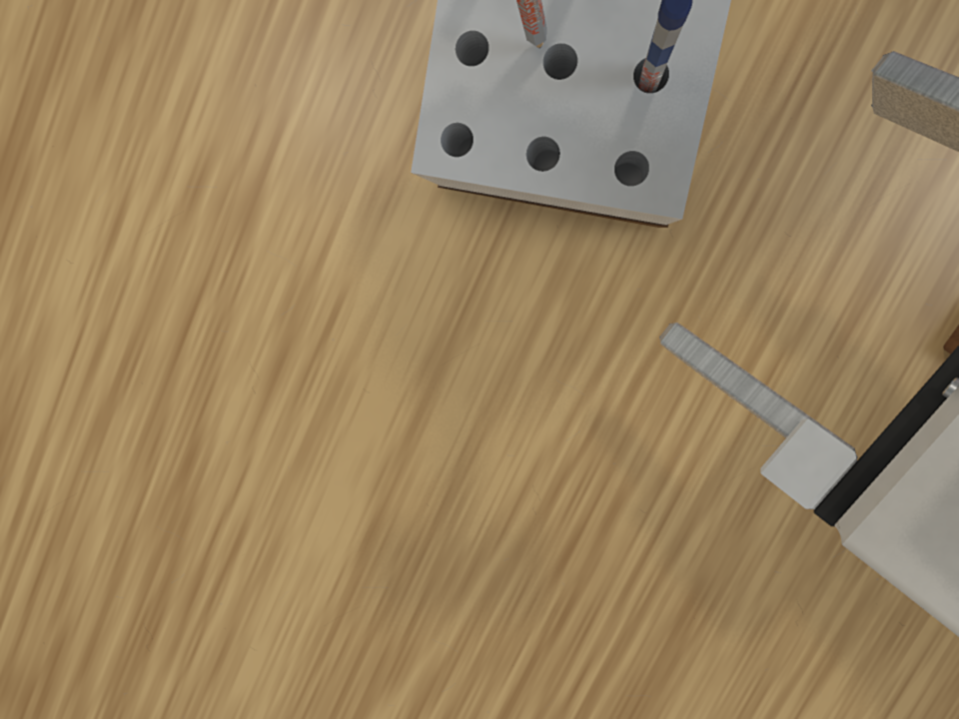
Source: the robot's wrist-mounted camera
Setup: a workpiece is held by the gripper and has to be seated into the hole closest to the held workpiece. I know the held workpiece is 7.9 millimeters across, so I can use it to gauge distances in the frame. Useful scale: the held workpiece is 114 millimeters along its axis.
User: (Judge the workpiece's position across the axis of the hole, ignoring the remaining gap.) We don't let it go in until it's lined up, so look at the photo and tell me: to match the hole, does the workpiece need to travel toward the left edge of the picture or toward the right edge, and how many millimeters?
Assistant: Toward the right edge, 8 mm
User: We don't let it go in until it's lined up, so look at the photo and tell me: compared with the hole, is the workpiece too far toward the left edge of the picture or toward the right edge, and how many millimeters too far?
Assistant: Toward the left edge, 8 mm
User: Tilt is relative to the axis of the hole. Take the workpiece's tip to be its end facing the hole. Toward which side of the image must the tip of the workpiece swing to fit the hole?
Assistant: Left
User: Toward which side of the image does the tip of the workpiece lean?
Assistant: Right
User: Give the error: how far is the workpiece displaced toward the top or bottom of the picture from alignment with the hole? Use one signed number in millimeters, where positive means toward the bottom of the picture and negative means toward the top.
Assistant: -5 mm
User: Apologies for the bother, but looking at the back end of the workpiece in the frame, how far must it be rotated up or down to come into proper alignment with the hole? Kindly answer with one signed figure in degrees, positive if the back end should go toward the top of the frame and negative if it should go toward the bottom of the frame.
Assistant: -8°
